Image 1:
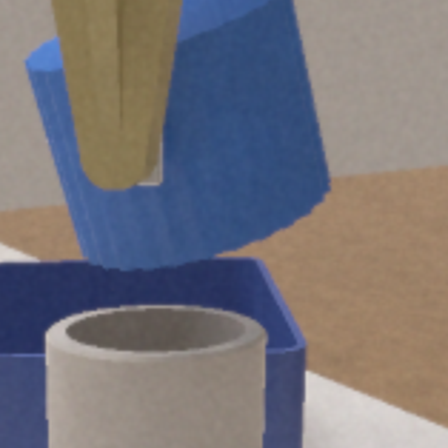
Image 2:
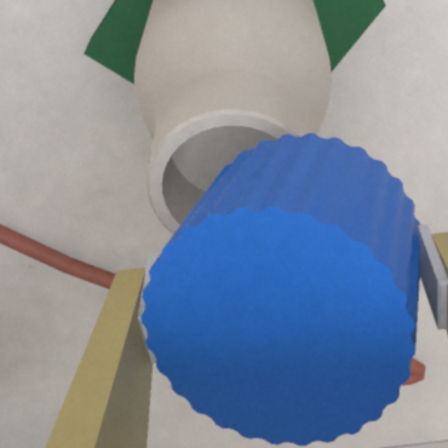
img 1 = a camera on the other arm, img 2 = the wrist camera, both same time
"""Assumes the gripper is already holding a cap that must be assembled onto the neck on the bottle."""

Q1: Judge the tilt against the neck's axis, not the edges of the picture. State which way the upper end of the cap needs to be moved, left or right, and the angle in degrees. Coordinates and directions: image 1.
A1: Right, 15 degrees

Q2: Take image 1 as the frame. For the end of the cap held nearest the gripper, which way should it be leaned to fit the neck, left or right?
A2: right

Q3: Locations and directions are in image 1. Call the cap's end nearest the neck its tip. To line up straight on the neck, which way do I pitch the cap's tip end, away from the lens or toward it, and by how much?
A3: Toward the lens, 9°

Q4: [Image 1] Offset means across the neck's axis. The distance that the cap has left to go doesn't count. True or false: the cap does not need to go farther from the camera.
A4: True

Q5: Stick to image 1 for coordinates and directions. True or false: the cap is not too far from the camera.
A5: False

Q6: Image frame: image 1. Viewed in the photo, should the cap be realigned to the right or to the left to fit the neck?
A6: Left
